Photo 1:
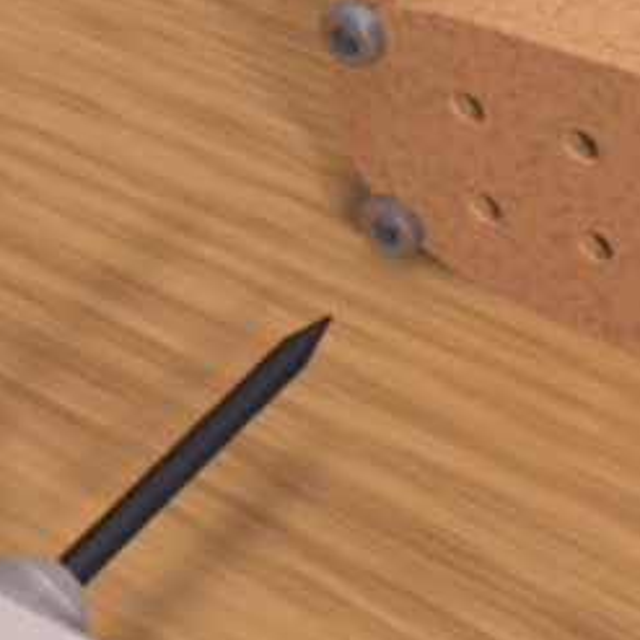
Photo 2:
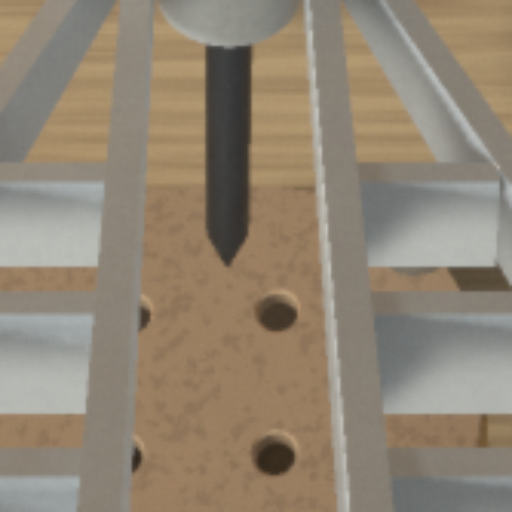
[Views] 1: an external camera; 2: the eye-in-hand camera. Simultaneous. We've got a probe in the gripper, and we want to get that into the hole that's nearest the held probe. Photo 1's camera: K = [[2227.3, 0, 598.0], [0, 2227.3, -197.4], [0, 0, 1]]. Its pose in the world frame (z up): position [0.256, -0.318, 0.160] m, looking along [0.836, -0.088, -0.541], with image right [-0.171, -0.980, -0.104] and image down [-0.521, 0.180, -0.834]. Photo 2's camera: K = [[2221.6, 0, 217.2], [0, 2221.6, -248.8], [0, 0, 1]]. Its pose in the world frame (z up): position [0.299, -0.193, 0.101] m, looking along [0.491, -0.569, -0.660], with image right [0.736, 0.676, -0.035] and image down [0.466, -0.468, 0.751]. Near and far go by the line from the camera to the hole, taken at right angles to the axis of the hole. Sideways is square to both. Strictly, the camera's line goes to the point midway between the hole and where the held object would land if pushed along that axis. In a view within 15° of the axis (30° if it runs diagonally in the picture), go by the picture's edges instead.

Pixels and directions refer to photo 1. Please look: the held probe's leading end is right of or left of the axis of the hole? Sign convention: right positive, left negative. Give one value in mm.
+3.5

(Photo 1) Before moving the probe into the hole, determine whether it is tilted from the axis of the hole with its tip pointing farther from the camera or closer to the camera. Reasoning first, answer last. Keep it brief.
Tip at (330,316)
30 mm back along its center line: (75,568)
If it were straight, that would be at (99,574)
The difference has a component of 15.3 px farther from the camera
At about 5.0 px/mm, that's 15.3 / 5.0 = 3.1 mm
Its back end leans asin(3.1 / 30) = 6° that way, so its tip points closer to the camera
=> closer

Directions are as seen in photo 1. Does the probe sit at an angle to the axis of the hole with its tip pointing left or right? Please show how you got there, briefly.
Tip at (330,316)
30 mm back along its center line: (75,568)
If it were straight, that would be at (99,574)
The difference has a component of 21.1 px left
At about 12.81 px/mm, that's 21.1 / 12.81 = 1.6 mm
Its back end leans asin(1.6 / 30) = 3° that way, so its tip points right
=> right

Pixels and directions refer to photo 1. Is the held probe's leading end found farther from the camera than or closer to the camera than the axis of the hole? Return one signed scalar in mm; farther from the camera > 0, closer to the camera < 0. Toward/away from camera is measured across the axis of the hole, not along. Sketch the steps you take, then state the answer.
Photo 1: tip at (330,316), hole at (466,108)
Photo 2: tip at (227,264), hole at (274,452)
Let g be the gap along the axis, d the offset away from photo 1's camera, and s the offset to the right in photo 1
s ≈ 3.5 mm
In photo 1 it looks 21.1 mm out along the axis: 0.81 g + 0.58 d - 0.01 s = 21.1
In photo 2 it looks -0.6 mm across the axis (right is positive): 0.76 d - 0.65 s = -0.6
Solving: g = 24.5 mm, d = 2.2 mm
=> +2.2
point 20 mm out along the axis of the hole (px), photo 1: (339,246)
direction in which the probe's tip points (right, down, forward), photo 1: [0.60, -0.52, 0.61]
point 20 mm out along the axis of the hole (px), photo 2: (251,339)
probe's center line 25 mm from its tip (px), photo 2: (228,64)
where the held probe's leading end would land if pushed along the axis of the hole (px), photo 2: (258,407)
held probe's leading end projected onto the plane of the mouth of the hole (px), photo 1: (485,144)

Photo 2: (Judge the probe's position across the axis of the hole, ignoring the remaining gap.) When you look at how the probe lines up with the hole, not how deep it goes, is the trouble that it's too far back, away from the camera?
Yes

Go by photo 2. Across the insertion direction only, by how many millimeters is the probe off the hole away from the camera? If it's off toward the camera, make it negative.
+4.1 mm
